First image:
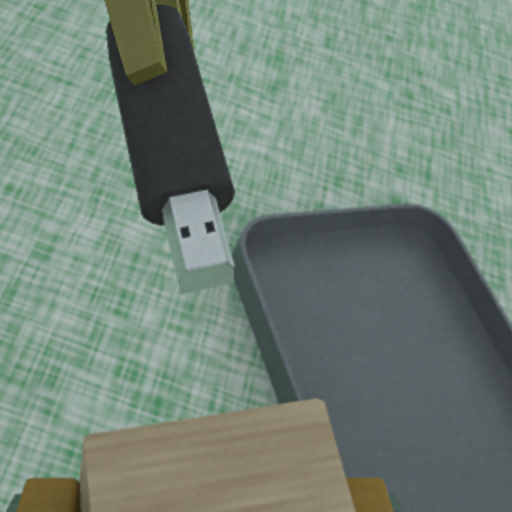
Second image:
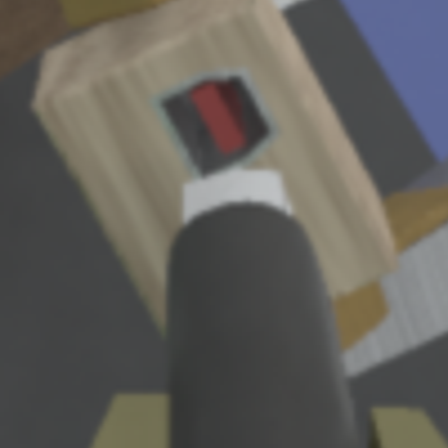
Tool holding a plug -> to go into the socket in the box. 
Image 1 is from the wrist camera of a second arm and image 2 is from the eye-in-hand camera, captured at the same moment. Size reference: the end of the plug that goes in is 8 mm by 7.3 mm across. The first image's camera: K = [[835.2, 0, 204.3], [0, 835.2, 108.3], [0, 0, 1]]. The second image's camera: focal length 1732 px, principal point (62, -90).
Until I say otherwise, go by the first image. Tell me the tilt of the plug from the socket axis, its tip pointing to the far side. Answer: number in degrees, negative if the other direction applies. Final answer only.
0

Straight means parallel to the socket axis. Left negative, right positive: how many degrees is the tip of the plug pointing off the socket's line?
2°

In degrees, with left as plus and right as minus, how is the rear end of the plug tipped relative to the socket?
+2°

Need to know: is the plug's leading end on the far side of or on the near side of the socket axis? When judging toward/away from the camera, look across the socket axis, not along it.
near side

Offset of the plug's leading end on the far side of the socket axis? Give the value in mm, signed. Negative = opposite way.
-1.4

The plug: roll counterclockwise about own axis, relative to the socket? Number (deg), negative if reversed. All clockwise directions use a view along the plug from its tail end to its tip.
-9
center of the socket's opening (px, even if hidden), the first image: (242, 428)
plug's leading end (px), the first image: (207, 277)
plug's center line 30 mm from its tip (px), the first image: (165, 111)
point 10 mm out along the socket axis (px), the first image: (225, 352)
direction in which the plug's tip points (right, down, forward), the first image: [0.22, 0.77, -0.60]
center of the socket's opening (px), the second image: (218, 122)
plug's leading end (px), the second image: (243, 215)
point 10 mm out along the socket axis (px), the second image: (221, 165)
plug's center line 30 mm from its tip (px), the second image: (264, 431)
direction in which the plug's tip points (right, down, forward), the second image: [0.06, -0.27, 0.96]
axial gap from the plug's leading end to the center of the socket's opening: 20.5 mm
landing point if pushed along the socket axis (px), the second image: (234, 121)
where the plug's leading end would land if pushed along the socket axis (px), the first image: (239, 426)
